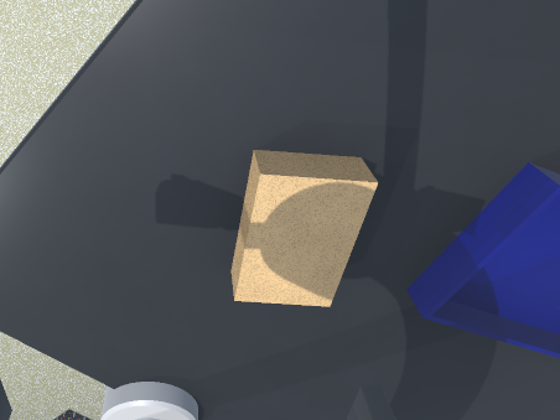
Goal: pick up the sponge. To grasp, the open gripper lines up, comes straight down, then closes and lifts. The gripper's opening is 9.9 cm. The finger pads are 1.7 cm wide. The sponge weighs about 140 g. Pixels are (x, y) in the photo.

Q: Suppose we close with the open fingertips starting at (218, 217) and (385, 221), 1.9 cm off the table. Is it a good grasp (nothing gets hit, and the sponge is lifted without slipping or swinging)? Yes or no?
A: Yes
